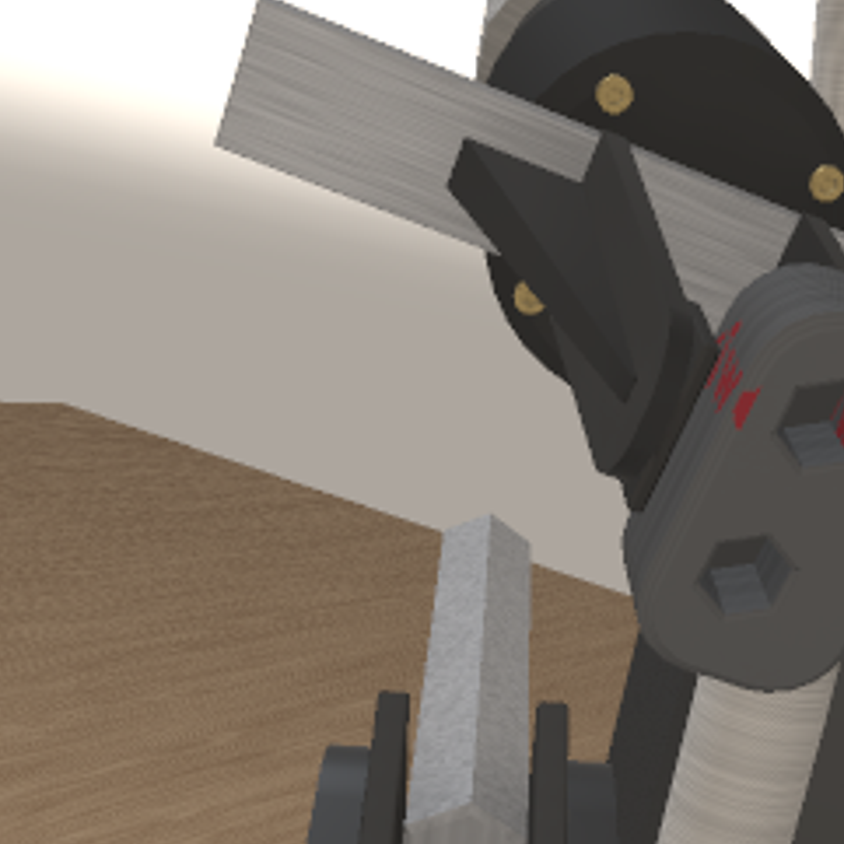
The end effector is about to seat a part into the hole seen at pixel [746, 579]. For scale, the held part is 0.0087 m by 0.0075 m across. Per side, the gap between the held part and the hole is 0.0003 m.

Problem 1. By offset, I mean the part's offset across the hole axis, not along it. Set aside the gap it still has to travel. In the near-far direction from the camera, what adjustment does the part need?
Move it farther from the camera.

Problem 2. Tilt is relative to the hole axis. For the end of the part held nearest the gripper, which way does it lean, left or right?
left

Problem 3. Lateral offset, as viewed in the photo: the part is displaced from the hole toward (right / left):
Left

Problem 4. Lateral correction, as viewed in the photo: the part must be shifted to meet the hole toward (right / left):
Right

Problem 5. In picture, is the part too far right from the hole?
No

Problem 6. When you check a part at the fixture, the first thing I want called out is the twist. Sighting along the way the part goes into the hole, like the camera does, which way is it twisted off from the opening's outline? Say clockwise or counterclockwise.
counterclockwise

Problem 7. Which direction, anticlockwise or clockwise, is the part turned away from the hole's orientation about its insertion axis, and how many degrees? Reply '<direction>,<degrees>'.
anticlockwise,13.7

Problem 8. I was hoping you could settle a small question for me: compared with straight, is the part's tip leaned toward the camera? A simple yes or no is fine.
No
